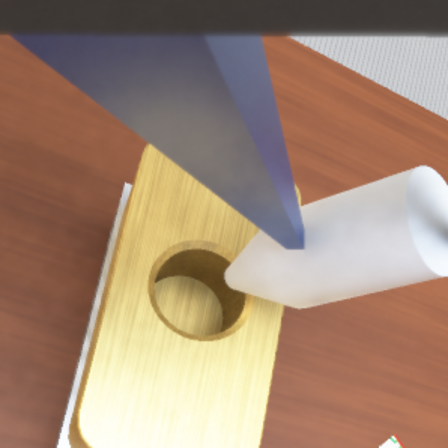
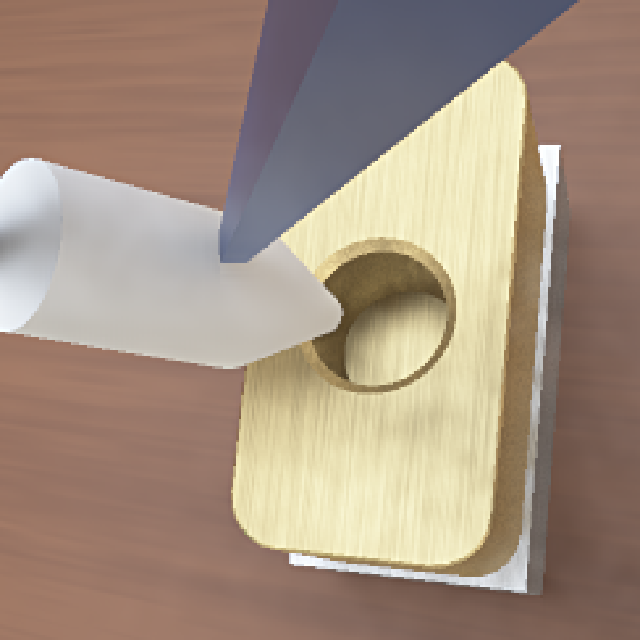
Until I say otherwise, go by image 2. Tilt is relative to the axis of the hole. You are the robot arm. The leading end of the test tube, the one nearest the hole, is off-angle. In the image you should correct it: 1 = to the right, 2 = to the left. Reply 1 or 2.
2
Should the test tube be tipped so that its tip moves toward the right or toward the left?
Its tip should move toward the left.
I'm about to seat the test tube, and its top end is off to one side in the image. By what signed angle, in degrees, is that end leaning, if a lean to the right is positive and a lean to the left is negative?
-28°
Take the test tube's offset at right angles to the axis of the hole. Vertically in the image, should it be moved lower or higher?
Higher
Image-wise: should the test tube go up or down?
Up
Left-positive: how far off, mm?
6.0 mm
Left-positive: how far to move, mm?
-6.0 mm
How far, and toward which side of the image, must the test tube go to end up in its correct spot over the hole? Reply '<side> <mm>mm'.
right 6.0mm
